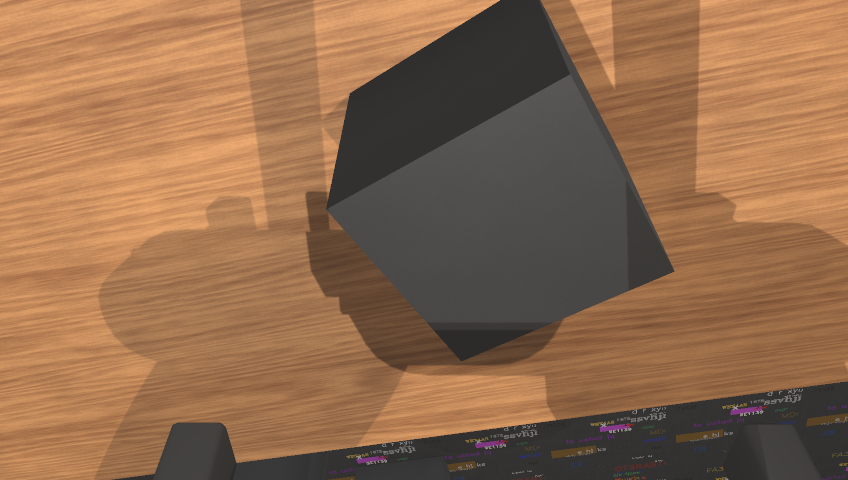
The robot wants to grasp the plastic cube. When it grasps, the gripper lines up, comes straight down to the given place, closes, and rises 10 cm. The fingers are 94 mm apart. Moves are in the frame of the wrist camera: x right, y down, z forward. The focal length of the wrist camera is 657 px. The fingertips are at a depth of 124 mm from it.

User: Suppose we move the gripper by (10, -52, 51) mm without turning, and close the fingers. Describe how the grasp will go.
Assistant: It's held firmly, and lifts cleanly.

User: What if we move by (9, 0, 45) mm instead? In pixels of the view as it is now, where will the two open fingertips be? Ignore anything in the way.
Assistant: (317, 390) and (683, 390)

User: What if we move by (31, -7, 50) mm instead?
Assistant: (406, 358) and (761, 359)

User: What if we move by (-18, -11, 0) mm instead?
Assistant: (137, 384) and (636, 386)
